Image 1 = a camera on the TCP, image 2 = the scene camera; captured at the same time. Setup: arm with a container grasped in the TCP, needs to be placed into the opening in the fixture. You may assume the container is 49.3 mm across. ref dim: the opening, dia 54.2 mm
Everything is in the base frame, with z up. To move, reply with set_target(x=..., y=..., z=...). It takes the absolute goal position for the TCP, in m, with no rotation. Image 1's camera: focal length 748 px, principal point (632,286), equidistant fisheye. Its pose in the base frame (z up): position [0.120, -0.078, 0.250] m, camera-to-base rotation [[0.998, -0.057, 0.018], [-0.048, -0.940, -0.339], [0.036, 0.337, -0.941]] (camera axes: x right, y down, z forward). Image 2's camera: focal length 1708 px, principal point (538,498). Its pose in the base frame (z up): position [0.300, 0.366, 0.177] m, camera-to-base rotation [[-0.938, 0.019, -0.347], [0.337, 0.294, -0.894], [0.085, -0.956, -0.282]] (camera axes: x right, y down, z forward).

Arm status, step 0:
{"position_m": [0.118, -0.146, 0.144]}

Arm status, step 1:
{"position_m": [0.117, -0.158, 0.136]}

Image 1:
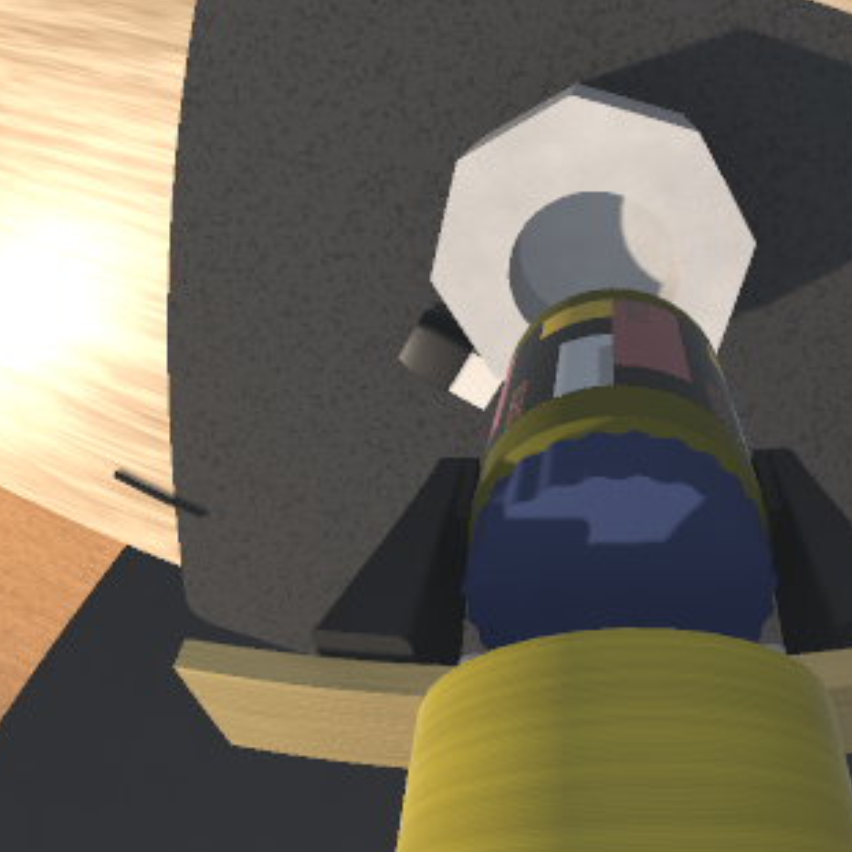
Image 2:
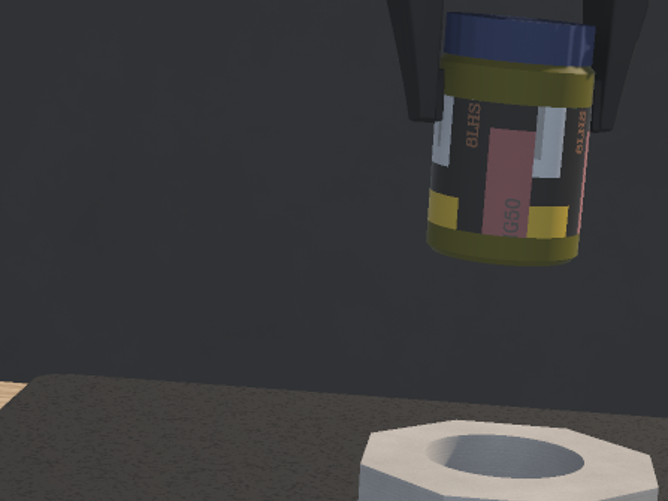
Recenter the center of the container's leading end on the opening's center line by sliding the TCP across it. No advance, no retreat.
set_target(x=0.112, y=-0.154, z=0.136)
